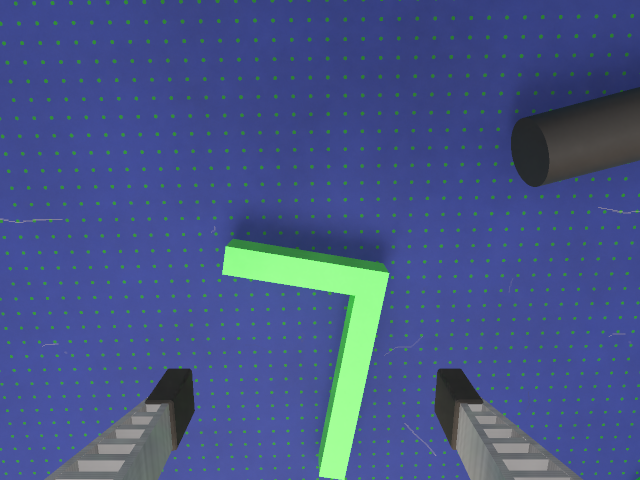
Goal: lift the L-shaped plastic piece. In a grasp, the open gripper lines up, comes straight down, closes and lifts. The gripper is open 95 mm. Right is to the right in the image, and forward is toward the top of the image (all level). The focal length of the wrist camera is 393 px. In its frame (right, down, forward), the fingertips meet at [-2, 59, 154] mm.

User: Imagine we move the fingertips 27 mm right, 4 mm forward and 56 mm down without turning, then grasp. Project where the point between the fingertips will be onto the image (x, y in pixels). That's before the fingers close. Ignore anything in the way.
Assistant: [365, 322]

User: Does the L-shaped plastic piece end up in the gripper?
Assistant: No

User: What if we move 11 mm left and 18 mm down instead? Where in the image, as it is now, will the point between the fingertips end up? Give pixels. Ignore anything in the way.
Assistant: [289, 366]

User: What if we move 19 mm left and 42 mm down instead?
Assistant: [276, 340]

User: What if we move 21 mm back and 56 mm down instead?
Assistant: [315, 365]

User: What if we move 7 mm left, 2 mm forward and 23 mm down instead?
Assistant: [299, 356]
